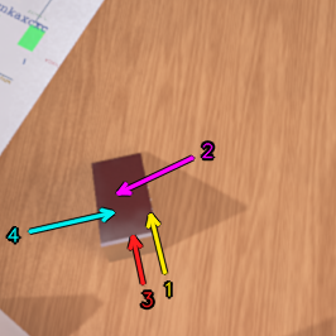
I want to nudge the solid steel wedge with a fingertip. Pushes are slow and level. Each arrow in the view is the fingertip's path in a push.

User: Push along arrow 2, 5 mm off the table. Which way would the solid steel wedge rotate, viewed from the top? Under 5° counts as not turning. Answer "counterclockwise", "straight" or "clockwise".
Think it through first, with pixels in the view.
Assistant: The push goes from (192, 158) to (118, 193).
In the view, it goes mostly left.
The center of mass is at (126, 214). Projected to the push's height, it's at (127, 218).
The push's line passes above the center of mass.
Pushing left, above the center of mass, turns it counterclockwise.
Answer: counterclockwise
